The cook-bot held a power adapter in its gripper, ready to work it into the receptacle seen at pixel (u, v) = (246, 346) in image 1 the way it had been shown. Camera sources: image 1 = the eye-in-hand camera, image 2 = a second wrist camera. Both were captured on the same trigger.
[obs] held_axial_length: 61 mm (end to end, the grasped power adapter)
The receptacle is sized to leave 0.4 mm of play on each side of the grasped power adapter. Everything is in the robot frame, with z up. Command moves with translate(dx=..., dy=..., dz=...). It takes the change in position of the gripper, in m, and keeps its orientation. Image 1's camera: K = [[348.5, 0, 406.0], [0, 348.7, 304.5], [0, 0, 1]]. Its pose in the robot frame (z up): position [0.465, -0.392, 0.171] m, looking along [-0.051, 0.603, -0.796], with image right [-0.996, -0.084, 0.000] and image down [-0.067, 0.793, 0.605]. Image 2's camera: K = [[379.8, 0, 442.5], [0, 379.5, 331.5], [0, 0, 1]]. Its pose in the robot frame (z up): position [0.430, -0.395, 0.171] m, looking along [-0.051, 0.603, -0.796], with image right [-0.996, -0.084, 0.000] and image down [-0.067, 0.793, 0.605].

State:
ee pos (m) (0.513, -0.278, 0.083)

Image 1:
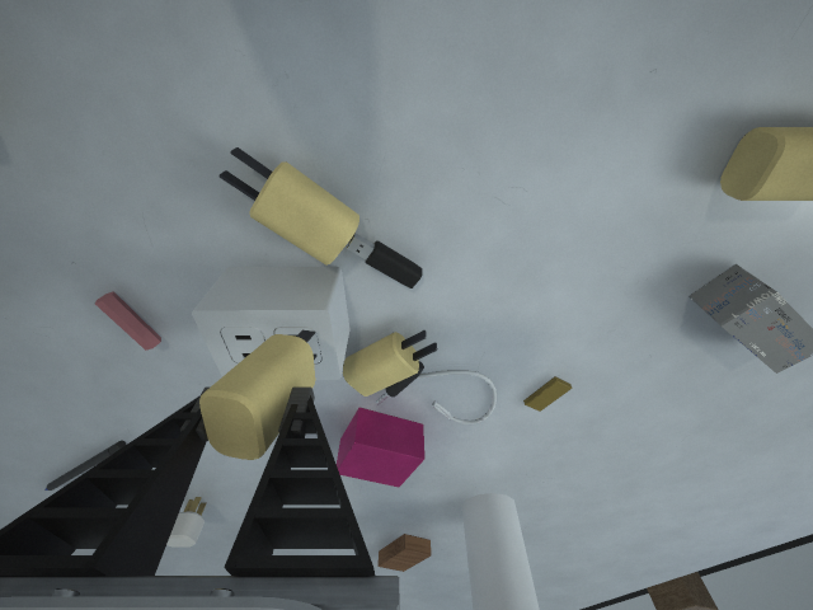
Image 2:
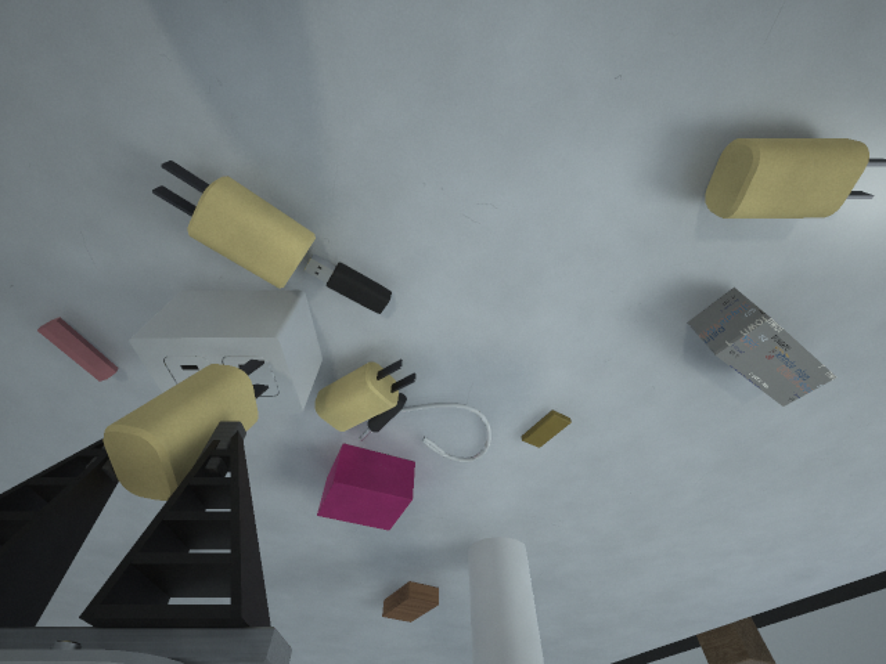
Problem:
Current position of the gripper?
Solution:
(0.513, -0.278, 0.083)
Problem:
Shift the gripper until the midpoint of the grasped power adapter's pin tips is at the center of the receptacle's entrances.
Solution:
translate(dx=0.034, dy=0.010, dz=-0.005)
